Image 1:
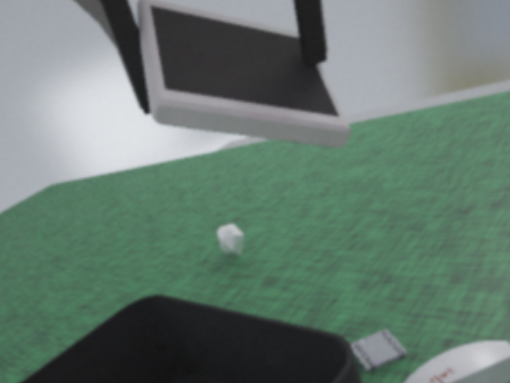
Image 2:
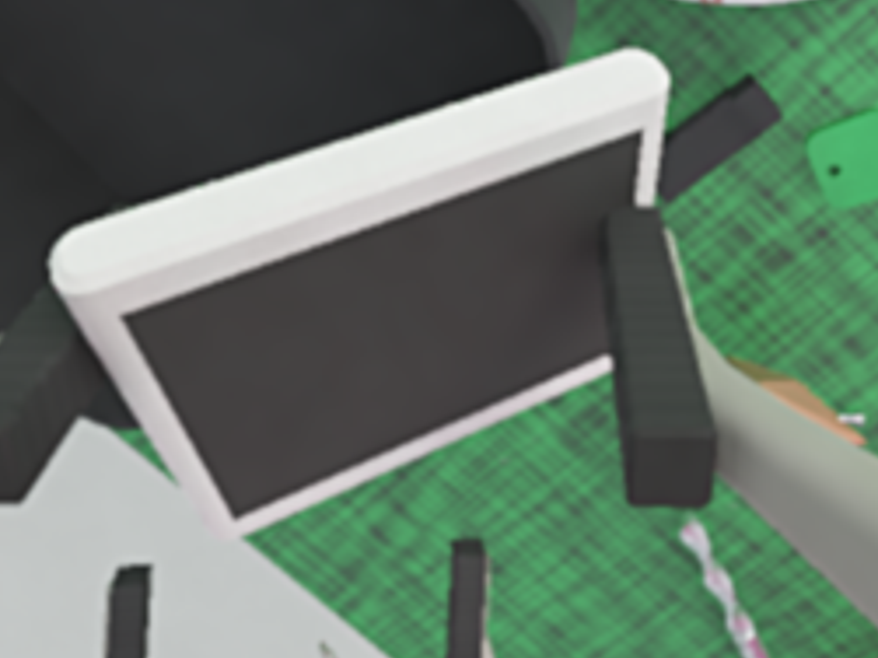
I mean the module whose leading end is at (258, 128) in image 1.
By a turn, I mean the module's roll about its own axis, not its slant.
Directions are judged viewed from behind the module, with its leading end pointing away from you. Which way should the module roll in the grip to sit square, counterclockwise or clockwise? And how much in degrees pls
Clockwise, 25.5°

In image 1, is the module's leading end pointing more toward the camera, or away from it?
Toward
